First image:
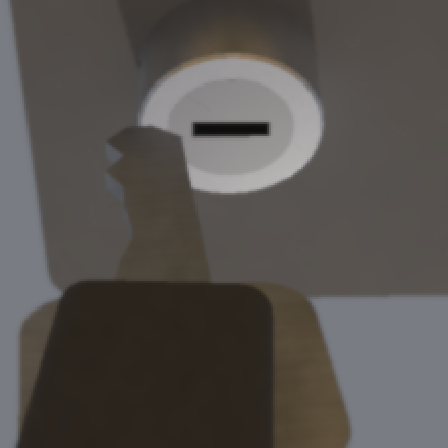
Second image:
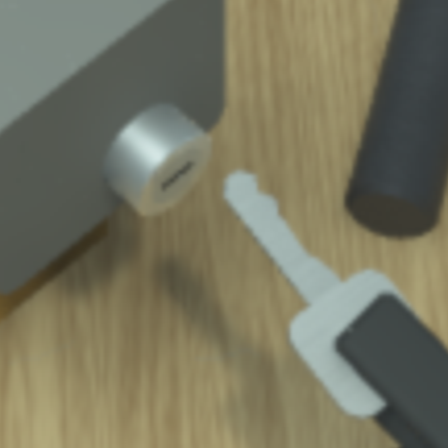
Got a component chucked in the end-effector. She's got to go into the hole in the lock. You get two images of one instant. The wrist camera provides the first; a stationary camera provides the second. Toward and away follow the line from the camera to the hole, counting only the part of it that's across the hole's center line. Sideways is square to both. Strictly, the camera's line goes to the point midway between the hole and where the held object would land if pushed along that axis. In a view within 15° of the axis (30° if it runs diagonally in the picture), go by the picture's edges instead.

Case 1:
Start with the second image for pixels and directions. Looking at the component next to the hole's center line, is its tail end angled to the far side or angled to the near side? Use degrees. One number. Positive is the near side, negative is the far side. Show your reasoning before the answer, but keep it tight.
If it were straight, the component would be seen about 68° from end-on
It's seen about 79° from end-on
Its tail end leans 79 - 68 = 11° to the far side, so its tip points to the near side
So: -11
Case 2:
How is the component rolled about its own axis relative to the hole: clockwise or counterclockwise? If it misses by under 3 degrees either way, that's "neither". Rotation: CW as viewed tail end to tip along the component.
neither
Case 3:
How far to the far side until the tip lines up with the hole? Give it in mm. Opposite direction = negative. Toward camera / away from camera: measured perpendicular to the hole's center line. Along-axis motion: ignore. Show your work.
The second image: tip at [231, 175], hole at [176, 176]
The first image: tip at [139, 134], hole at [230, 129]
Let g be the gap along the axis, d the offset away from the second image's camera, and s the offset downward in the second image
s ≈ -7.6 mm
In the second image it looks 8.7 mm out along the axis: 0.92 g + 0.39 d = 8.7
In the first image it looks 0.1 mm out along the axis: 0.67 g - 0.7 d - 0.26 s = 0.1
Solving: g = 5.9 mm, d = 8.3 mm
So: -8.3
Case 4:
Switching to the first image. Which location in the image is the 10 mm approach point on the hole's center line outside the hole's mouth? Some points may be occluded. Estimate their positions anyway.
[233, 189]
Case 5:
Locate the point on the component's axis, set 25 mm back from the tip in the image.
[158, 257]
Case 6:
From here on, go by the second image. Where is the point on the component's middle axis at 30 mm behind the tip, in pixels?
[318, 286]
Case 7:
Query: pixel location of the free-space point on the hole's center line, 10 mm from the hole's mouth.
[209, 205]
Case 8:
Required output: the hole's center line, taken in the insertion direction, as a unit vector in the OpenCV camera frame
[-0.69, -0.58, 0.43]
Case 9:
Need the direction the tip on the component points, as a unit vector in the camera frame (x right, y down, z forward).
[-0.60, -0.76, 0.25]
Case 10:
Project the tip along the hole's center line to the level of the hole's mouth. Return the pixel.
[211, 159]
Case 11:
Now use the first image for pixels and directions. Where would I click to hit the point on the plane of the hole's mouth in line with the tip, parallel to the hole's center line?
[140, 99]
